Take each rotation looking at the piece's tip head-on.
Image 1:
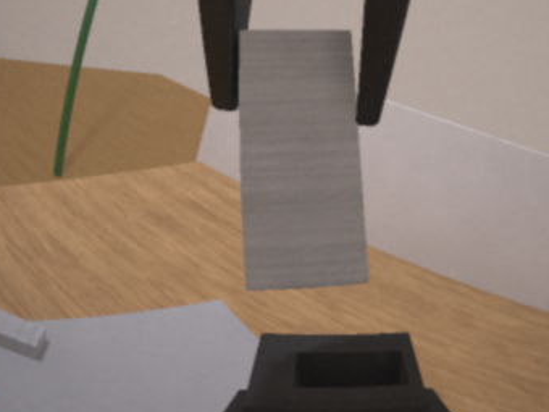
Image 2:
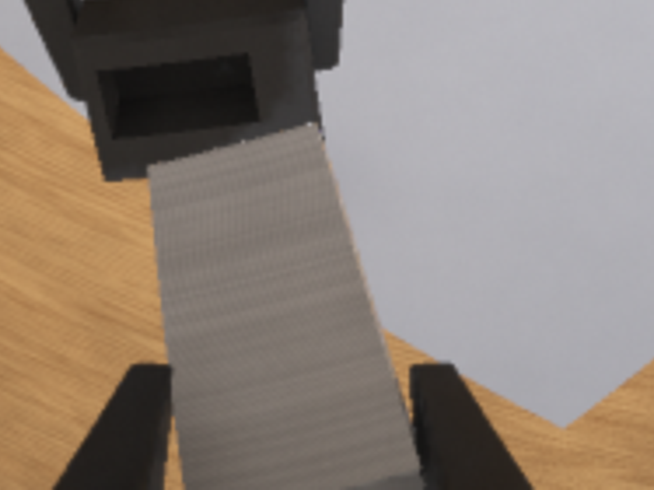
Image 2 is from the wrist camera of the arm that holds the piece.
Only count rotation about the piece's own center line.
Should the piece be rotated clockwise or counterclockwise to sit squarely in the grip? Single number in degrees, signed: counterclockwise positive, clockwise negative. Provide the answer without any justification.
+14
